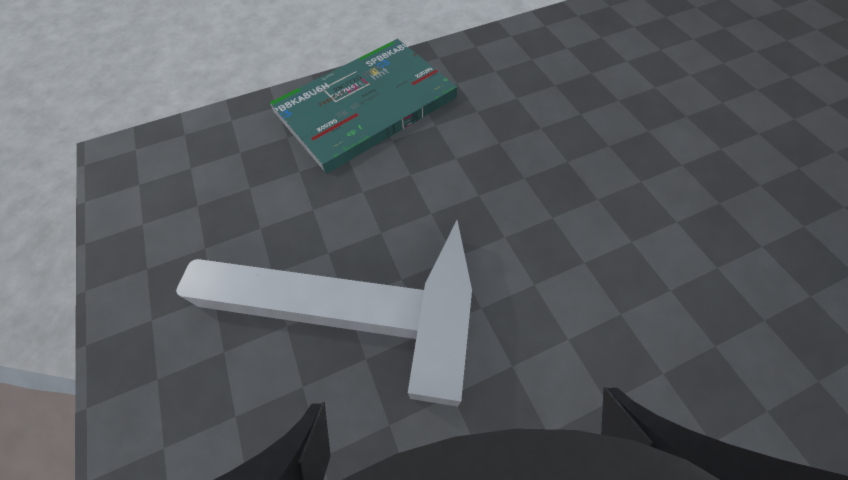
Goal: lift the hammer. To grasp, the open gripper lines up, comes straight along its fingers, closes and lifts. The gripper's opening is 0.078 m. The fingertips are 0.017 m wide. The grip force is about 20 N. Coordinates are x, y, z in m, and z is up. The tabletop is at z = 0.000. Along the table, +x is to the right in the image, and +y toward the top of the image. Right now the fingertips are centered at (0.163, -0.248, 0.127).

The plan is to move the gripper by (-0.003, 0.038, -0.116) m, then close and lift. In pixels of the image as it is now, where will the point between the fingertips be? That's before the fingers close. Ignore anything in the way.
(441, 361)

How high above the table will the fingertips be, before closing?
0.011 m

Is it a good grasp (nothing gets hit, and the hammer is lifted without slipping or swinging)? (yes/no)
yes
